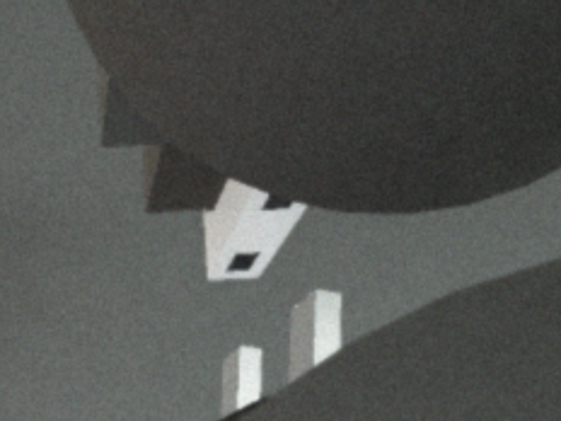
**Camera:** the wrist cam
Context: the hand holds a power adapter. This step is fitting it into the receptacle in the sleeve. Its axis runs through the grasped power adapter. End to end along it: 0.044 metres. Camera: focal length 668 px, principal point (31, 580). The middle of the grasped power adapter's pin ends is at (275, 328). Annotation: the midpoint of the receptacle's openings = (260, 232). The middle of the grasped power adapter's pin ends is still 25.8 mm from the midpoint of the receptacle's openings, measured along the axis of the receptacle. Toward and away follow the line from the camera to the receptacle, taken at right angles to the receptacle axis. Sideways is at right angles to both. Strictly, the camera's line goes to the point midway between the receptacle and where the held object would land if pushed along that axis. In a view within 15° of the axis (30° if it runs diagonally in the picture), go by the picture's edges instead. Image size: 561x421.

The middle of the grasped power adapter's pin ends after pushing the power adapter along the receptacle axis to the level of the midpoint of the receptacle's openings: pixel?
(265, 178)
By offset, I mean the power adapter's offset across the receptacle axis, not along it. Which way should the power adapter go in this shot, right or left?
It should go left.
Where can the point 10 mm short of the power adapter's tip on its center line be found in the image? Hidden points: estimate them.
(273, 386)
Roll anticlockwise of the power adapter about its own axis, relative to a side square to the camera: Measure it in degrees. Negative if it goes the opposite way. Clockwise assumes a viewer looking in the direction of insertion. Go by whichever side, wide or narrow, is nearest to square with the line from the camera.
-30.8
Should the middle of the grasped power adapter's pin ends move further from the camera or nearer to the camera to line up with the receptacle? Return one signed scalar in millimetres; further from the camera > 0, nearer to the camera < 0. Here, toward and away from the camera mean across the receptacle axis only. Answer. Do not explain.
+17
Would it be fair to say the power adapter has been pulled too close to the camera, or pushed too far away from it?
pulled
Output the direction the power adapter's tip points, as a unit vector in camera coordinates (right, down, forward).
[0.05, -1.00, 0.05]
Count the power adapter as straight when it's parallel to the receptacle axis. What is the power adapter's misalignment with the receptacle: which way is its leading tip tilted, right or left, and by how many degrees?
Right, 5.1 degrees
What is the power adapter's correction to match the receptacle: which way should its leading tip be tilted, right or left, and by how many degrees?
Left, 5.1 degrees
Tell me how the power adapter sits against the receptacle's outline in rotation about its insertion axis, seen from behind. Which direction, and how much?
Clockwise, 11.2 degrees
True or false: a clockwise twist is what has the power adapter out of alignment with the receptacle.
True
